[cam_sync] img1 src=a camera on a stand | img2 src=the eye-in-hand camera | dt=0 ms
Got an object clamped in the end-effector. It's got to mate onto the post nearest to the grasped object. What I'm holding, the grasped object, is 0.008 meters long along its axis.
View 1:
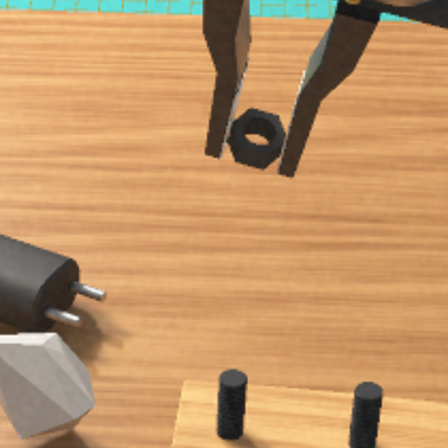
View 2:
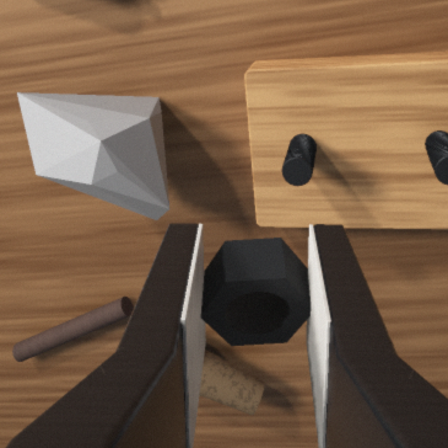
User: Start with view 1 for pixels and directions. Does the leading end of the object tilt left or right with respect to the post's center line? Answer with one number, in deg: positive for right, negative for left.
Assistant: -10
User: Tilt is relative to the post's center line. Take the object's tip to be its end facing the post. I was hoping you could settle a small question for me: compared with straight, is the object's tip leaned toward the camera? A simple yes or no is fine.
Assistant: No
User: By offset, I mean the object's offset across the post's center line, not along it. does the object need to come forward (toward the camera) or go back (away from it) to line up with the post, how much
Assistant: forward, 14.7 mm
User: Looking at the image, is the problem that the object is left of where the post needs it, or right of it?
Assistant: It's right of it.
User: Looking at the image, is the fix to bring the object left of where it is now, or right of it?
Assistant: The fix is to bring it left.
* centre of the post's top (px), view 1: (233, 377)
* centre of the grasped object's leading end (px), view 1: (254, 147)
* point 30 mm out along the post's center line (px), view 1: (238, 306)
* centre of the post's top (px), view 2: (296, 172)
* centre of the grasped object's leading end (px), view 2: (254, 270)
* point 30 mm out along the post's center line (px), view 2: (286, 215)
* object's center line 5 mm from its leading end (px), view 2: (256, 295)
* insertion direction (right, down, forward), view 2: [0.18, -0.22, 0.96]
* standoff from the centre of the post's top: 81.8 mm
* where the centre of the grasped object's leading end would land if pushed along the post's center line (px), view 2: (296, 127)
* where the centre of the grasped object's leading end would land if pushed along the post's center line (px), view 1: (239, 351)
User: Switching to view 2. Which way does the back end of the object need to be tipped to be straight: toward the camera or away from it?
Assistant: The back end needs to be tipped toward the camera.
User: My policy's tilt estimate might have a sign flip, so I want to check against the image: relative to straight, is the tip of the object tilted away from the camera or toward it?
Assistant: The tip is tilted toward the camera.
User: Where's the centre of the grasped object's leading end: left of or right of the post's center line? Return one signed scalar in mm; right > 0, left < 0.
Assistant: -3.5
